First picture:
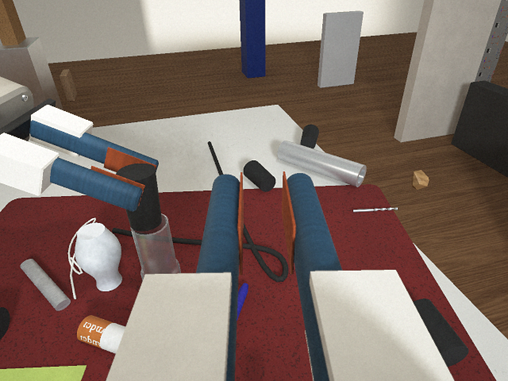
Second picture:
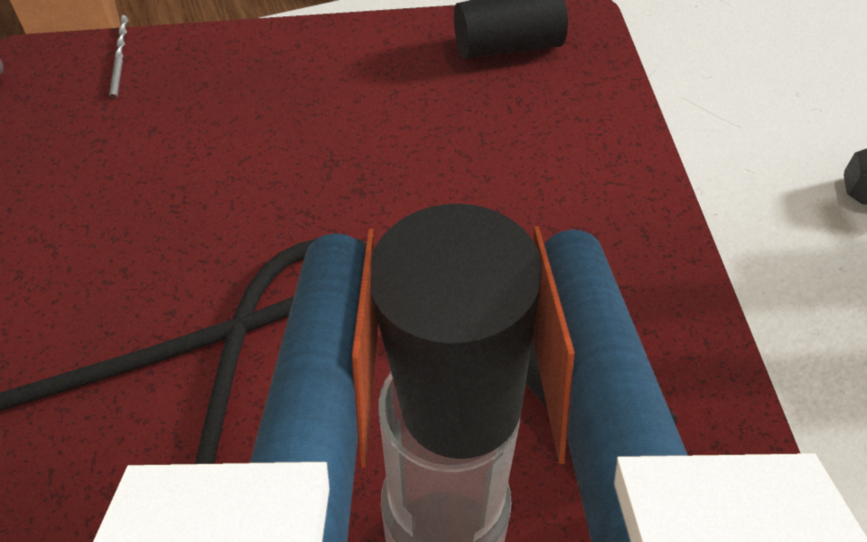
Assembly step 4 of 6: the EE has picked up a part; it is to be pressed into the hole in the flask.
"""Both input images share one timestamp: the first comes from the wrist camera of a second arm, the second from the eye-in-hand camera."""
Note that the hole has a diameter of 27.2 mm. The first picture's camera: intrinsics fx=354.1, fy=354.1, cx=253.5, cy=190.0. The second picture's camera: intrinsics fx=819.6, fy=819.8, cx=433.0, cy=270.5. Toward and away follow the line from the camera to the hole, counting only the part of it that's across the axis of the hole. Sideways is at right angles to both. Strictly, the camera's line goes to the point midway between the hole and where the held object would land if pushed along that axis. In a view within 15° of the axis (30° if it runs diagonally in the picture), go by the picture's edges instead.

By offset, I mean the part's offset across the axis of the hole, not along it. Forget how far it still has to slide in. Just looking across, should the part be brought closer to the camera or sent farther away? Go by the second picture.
farther away
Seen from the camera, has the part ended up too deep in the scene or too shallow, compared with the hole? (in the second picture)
Too shallow
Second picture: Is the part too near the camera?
Yes
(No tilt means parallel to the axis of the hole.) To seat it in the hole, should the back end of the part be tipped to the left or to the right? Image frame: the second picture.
right
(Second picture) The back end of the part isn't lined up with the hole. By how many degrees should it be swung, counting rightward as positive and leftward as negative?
+3.1°
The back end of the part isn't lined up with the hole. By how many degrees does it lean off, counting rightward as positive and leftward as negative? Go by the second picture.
-3.1°
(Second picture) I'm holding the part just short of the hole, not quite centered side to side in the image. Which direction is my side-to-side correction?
Leftward.
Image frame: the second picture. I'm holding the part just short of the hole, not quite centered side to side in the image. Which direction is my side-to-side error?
Rightward.
